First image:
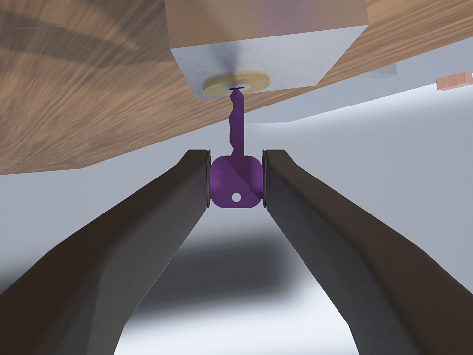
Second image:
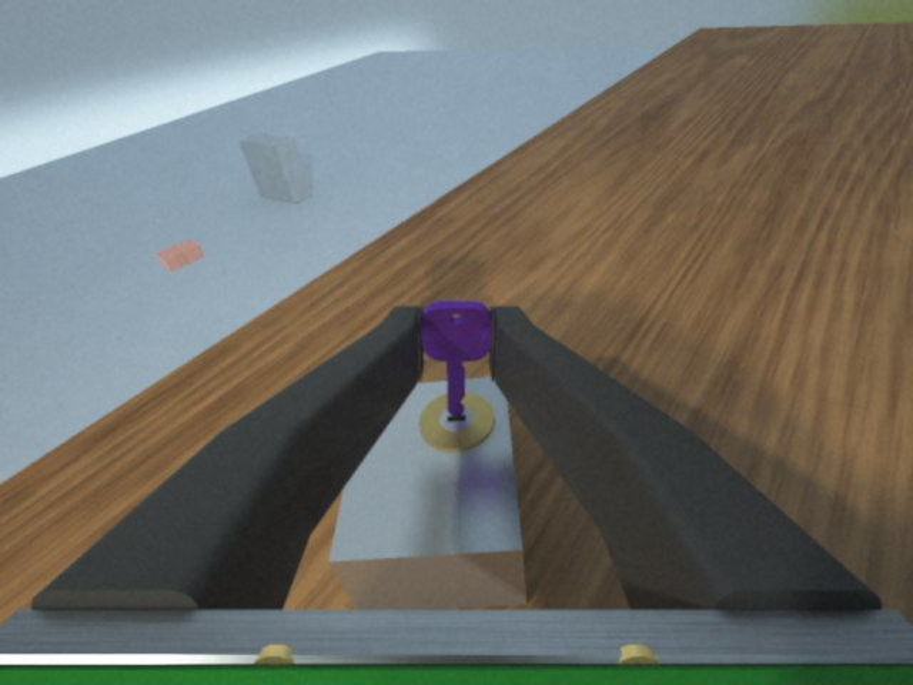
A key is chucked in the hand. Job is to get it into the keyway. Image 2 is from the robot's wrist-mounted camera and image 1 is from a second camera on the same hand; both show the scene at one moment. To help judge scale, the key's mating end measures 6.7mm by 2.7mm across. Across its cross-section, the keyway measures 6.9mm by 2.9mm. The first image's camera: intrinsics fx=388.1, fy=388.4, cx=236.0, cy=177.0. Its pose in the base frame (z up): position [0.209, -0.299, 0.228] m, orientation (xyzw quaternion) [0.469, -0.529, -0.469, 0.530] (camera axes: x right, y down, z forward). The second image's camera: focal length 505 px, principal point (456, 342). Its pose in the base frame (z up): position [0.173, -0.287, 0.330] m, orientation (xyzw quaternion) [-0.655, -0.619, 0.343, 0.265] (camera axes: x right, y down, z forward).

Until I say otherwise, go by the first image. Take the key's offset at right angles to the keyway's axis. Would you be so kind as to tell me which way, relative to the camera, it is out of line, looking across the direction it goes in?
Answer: Away from the camera

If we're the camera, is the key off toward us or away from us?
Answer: away from us

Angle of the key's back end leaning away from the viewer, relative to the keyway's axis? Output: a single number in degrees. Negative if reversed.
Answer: -1

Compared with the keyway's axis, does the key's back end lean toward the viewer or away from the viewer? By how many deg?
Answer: Toward, 1 deg
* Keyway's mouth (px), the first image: (236, 88)
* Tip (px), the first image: (236, 89)
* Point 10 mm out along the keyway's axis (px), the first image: (239, 111)
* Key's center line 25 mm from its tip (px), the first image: (236, 148)
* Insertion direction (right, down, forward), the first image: [-0.12, -0.99, 0.00]
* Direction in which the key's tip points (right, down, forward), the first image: [0.00, -1.00, 0.01]
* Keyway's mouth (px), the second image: (456, 418)
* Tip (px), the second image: (456, 414)
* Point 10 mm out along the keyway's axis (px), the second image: (453, 399)
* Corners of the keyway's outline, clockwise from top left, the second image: (447, 416), (465, 414), (465, 420), (447, 422)
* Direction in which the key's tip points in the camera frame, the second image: [0.00, 0.77, 0.64]
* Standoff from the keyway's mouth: 0.3 mm
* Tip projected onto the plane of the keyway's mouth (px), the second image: (456, 415)
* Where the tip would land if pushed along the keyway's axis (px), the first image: (236, 89)
